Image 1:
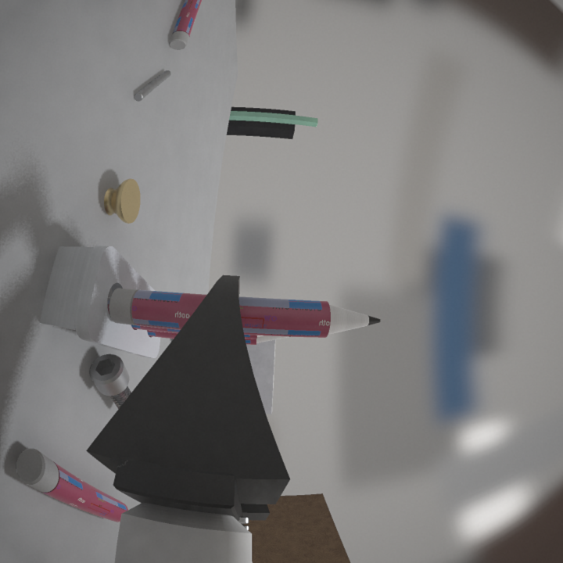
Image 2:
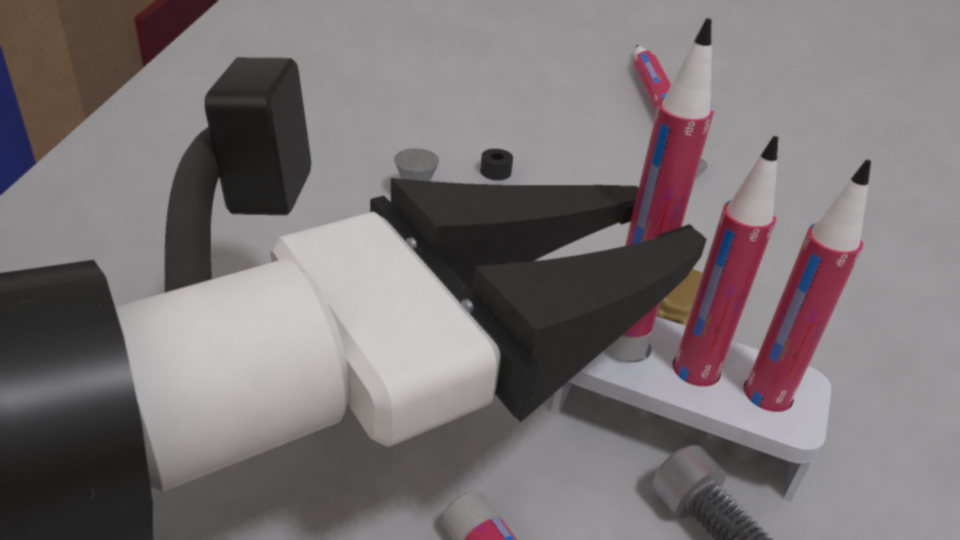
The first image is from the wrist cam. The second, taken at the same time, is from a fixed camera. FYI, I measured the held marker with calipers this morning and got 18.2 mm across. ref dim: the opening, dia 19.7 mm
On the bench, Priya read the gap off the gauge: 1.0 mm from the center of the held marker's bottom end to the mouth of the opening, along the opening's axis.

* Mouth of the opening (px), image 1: (116, 301)
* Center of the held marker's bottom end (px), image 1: (116, 305)
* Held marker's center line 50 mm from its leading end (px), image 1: (207, 313)
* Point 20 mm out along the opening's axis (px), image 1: (149, 304)
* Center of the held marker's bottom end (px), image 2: (624, 346)
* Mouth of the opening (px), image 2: (627, 345)
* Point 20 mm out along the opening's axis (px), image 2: (637, 309)
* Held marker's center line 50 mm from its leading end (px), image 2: (649, 249)
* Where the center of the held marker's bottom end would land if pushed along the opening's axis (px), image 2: (623, 348)
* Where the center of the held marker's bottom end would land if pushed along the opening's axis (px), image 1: (114, 305)

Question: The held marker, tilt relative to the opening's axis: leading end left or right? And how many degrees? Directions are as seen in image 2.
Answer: 0°

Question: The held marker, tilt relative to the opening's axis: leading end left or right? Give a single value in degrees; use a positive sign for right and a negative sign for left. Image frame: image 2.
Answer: 0

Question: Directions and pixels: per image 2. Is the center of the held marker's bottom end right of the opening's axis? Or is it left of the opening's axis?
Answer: Left

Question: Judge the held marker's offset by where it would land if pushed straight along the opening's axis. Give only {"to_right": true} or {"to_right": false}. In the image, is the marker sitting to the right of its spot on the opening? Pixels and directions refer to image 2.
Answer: {"to_right": false}

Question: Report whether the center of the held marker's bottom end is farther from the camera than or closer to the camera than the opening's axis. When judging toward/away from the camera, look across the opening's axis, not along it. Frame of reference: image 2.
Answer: Closer

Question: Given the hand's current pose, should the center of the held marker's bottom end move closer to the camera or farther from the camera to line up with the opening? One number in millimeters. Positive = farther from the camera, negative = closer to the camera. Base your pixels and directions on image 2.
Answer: 2.3

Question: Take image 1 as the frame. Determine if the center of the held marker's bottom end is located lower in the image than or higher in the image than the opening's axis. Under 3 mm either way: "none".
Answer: none

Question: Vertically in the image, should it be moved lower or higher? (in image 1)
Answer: Higher

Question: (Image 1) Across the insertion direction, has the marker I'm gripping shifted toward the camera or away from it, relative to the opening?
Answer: It has shifted toward the camera.

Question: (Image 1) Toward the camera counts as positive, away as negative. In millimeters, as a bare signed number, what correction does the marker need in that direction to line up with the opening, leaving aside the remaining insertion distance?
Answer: -1.6
